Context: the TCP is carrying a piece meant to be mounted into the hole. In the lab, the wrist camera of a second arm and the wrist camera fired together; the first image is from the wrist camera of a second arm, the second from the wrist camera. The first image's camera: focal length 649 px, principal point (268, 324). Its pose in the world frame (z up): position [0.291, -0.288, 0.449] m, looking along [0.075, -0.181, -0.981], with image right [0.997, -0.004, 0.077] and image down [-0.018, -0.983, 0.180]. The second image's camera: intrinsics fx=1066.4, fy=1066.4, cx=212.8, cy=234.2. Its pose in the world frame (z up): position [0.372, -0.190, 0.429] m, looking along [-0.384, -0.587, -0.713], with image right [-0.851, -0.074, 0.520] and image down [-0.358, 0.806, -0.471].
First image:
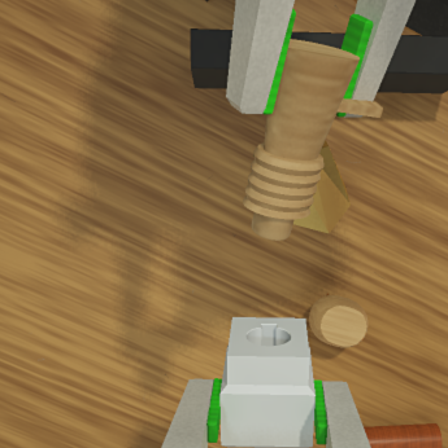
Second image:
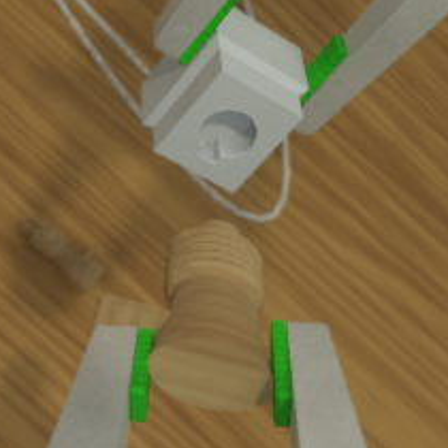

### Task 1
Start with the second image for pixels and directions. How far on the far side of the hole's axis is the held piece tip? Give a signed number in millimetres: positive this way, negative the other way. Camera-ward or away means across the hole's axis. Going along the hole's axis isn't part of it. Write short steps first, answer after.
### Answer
The second image: leading end at (215, 242), hole at (227, 134)
The first image: leading end at (270, 230), hole at (268, 335)
Let g be the gap along the axis, d the offset away from the second image's camera, and s the offset to the right in the second image
s ≈ -3.9 mm
In the second image it looks 17.6 mm out along the axis: 0.6 g + 0.8 d + 0.01 s = 17.6
In the first image it looks 23.7 mm out along the axis: 0.9 g + 0.33 d - 0.28 s = 23.7
Solving: g = 23.5 mm, d = 4.4 mm
Answer: 4.4
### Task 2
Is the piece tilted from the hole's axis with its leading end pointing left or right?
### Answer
Right
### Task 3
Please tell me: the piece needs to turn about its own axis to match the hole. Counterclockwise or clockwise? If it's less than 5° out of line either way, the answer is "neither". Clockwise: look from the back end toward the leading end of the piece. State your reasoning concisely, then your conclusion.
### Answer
Across its leading end, its midline runs from (191, 235) to (240, 249)
Matched to the hole, that would run from (195, 229) to (236, 256)
So it's rolled about 19° counterclockwise
Answer: Clockwise
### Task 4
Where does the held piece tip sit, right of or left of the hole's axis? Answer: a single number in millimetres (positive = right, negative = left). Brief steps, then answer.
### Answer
Leading end at (215, 242), hole at (227, 134)
Gap along the axis ≈ 23.4 mm
Pushed straight in, it lands at (208, 156)
Its miss has a component of 21.5 px left
Scale that way ≈ 5.5 px/mm
Offset = 21.5 / 5.5 = 3.9 mm
Answer: -3.9
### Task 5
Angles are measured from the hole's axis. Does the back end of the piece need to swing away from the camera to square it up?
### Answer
Yes
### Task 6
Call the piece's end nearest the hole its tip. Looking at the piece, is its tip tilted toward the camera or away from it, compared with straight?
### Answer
away
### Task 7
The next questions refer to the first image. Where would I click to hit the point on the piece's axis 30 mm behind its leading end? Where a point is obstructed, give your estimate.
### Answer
(304, 99)
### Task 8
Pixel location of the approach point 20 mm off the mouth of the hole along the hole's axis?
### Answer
(270, 253)
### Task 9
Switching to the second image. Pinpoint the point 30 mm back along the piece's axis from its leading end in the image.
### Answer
(212, 338)
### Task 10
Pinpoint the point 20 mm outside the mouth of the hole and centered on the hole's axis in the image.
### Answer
(235, 206)
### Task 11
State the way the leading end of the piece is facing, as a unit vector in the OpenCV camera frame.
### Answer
[0.02, -0.44, 0.90]
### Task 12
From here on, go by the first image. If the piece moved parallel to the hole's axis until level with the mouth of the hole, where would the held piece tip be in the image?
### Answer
(268, 325)
